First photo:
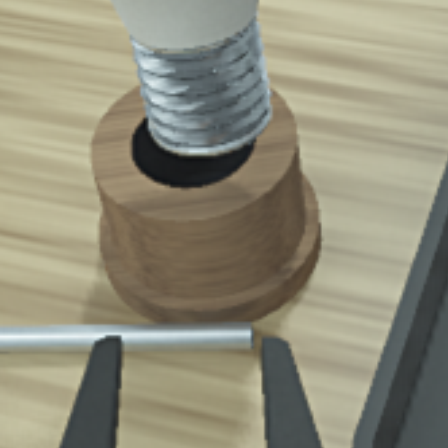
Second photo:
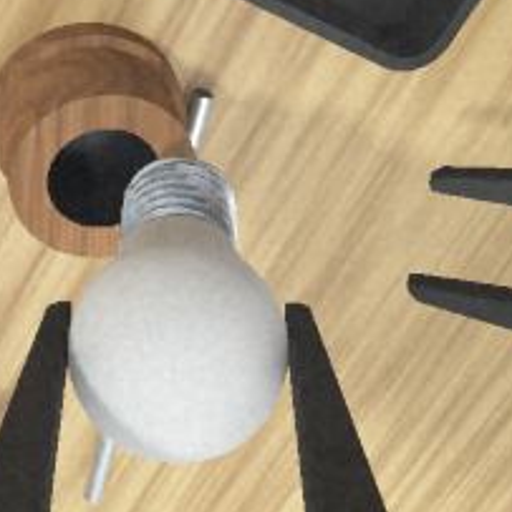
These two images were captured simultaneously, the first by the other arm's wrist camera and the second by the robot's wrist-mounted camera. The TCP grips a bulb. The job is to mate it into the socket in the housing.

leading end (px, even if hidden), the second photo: (179,201)
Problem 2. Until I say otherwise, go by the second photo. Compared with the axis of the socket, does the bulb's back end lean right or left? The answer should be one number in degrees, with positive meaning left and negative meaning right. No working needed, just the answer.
11.1
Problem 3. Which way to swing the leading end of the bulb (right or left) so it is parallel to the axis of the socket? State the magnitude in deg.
11.1 degrees left
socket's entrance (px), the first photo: (193,141)
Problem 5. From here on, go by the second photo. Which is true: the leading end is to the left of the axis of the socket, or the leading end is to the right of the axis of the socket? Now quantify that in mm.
9.9 mm right
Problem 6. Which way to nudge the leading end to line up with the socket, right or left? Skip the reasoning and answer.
left
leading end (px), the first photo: (211,122)
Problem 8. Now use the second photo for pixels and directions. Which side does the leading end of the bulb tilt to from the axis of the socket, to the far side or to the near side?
far side
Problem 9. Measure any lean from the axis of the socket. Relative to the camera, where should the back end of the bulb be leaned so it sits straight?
Away from the camera
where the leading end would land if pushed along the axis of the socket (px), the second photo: (163,159)
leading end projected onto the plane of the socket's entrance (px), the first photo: (222,184)
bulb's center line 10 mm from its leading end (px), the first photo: (200,59)
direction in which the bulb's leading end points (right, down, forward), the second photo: [0.00, -0.48, 0.88]
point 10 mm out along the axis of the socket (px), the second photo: (113,212)
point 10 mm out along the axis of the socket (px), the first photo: (183,92)
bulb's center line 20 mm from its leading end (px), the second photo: (178,279)
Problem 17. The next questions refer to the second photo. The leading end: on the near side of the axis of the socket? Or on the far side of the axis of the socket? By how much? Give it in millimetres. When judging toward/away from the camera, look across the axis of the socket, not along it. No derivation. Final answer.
0.1 mm to the near side
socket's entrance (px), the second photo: (104,179)
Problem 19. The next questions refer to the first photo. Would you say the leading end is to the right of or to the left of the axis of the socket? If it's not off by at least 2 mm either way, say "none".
right
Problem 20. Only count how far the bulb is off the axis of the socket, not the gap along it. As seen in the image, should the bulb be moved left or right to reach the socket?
Left
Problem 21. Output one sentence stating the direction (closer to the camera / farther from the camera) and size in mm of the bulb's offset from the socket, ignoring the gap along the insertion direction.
The bulb is 9.4 mm closer to the camera.
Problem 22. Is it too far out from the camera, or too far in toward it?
Too far in toward the camera, 9.4 mm.
